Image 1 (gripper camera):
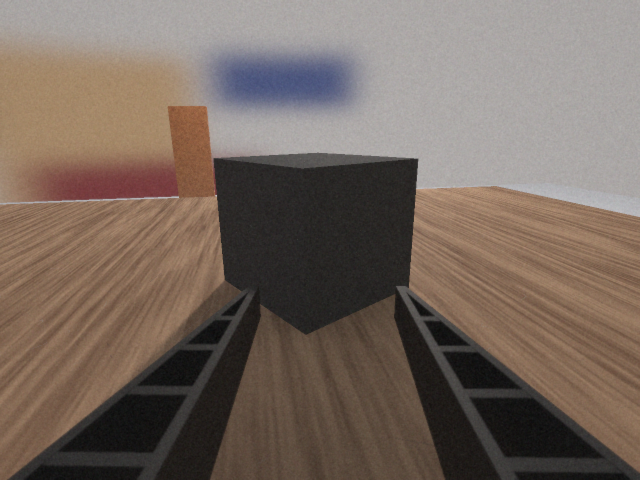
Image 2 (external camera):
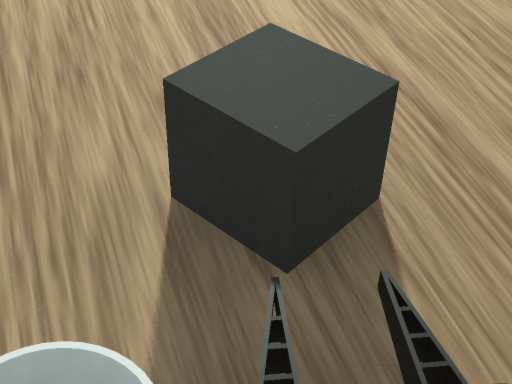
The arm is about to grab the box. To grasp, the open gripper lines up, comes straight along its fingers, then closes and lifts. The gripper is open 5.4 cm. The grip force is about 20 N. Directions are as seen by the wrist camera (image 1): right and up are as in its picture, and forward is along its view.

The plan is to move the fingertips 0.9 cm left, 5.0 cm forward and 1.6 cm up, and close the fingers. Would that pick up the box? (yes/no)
no
